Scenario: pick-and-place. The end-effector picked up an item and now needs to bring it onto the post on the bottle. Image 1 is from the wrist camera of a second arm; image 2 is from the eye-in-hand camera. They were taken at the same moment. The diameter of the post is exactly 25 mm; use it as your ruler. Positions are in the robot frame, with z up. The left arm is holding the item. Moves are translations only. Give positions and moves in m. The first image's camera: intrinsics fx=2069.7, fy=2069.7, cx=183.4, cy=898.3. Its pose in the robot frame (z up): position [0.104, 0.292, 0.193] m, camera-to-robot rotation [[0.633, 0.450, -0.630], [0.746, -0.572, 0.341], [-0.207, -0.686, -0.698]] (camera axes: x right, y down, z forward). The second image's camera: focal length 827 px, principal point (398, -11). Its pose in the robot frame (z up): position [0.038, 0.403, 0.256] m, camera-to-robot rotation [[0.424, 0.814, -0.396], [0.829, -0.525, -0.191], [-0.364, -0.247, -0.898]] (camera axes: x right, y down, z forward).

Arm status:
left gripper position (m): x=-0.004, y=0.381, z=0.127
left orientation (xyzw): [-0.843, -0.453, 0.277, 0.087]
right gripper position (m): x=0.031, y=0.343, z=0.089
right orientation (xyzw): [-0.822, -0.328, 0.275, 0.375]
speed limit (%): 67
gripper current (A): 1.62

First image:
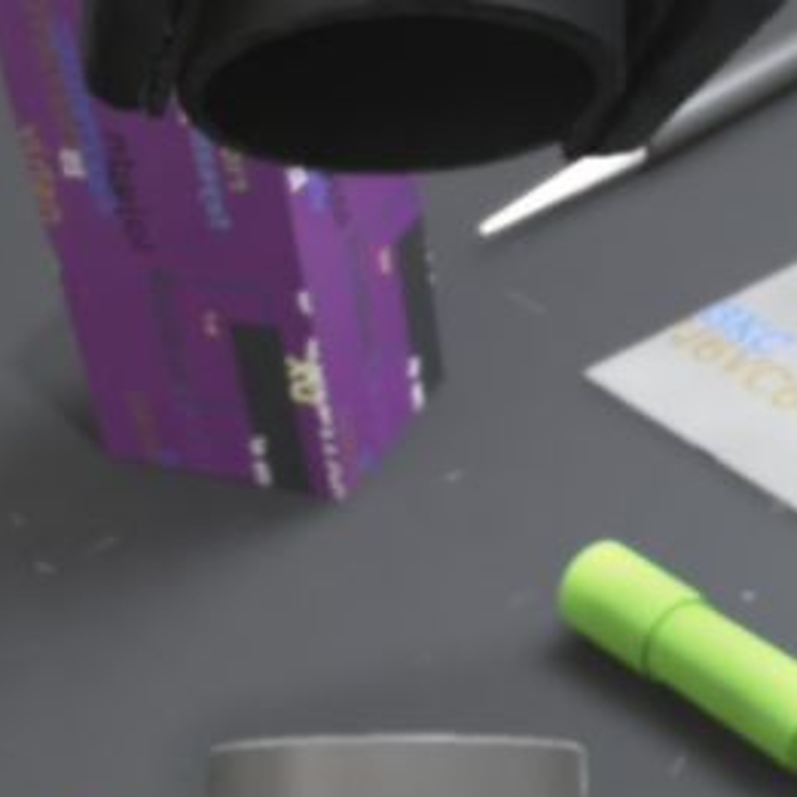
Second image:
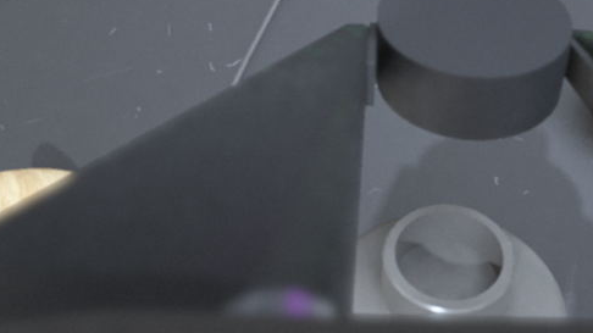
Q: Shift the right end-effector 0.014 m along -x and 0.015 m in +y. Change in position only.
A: x=-0.014, y=0.015, z=0.000
